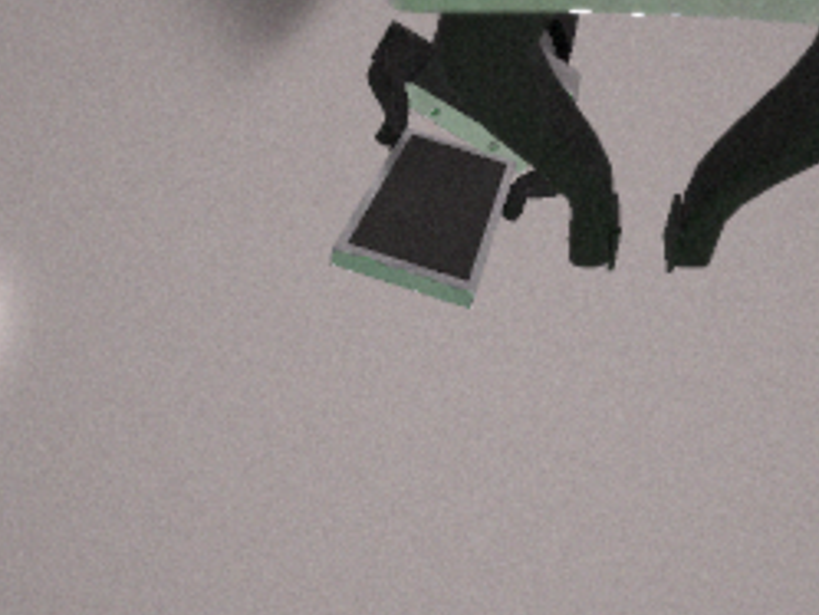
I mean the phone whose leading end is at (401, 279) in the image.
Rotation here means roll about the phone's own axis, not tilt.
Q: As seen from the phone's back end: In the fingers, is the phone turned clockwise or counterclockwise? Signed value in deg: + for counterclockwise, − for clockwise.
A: -15

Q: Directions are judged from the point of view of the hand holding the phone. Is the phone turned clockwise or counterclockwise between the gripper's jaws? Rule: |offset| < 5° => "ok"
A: clockwise

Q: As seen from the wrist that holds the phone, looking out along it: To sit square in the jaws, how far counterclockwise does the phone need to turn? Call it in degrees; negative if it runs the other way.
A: 15
